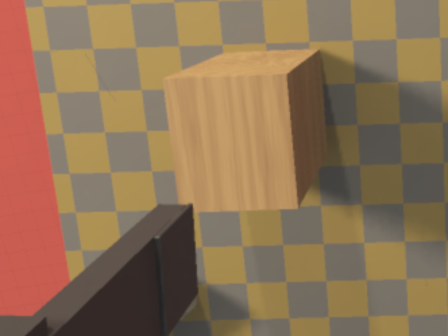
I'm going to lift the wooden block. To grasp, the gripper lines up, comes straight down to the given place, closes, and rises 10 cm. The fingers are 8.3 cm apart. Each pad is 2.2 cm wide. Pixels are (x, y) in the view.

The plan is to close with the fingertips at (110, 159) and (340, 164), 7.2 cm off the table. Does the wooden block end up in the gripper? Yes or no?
No
